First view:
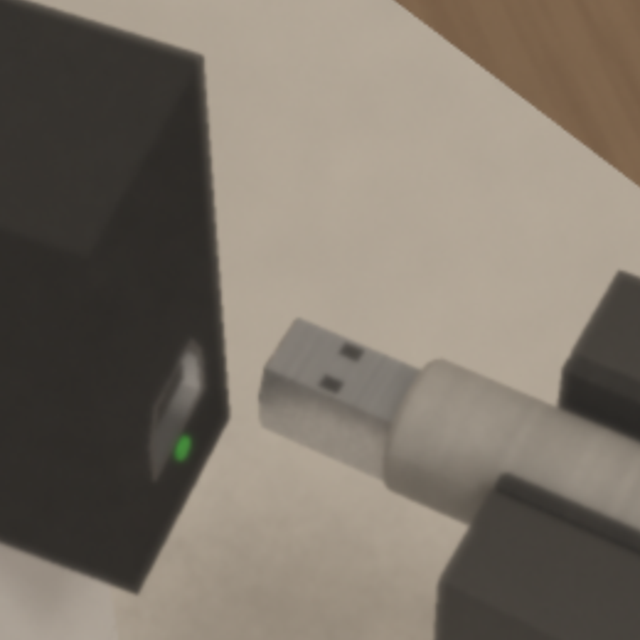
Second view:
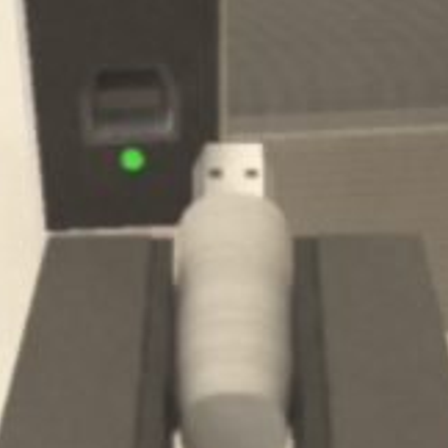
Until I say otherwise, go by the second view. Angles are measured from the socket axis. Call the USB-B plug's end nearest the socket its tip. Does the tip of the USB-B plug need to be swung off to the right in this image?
No.
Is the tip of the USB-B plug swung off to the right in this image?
Yes.
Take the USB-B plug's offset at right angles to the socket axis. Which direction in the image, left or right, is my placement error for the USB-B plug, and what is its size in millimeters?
Right, 9.7 mm
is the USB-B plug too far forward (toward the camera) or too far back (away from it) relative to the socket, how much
too far back, 6.9 mm
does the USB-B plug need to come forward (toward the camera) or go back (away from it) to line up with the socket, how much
forward, 6.9 mm
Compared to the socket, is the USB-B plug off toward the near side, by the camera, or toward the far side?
Toward the far side, 6.9 mm.
